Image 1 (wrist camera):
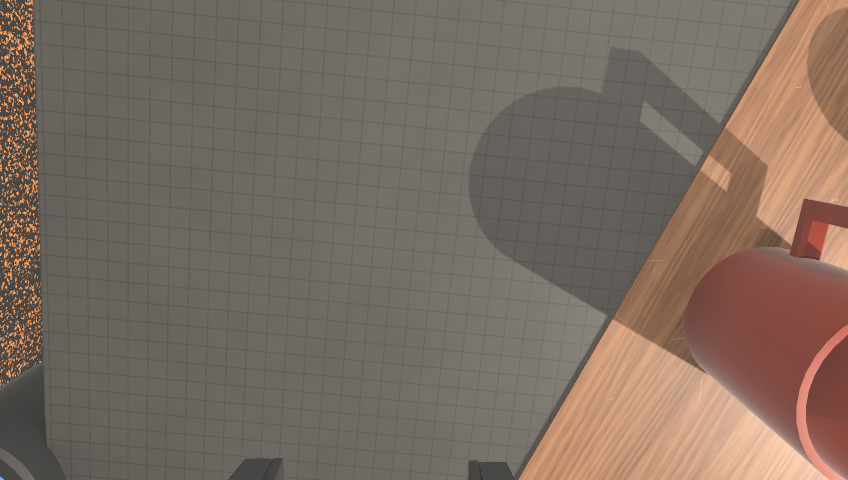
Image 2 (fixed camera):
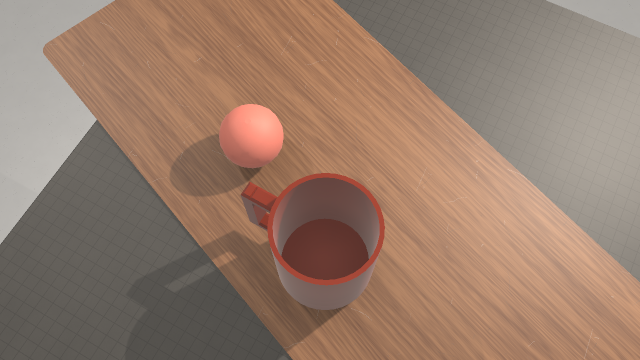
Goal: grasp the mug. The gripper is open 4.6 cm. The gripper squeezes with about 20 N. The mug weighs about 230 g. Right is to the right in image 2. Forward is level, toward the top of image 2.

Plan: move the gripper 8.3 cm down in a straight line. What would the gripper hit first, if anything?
Nothing
